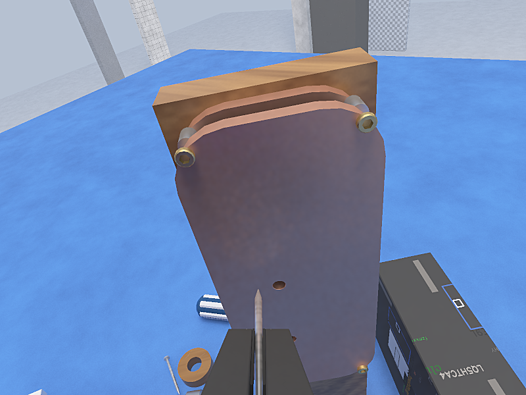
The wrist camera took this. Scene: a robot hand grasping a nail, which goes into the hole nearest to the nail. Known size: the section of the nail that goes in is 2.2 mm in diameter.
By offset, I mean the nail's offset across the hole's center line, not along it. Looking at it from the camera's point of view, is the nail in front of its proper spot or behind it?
front

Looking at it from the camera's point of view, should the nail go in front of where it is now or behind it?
behind

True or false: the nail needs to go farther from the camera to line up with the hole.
True

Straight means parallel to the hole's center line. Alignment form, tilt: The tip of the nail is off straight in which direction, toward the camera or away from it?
The tip is off straight by 2° toward the camera.

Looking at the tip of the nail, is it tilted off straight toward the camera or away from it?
Toward

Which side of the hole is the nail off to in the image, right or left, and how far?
Left, 7.0 mm

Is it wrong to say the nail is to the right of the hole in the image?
Yes

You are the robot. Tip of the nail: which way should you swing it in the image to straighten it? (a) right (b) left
b

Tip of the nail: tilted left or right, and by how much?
Right by 4°
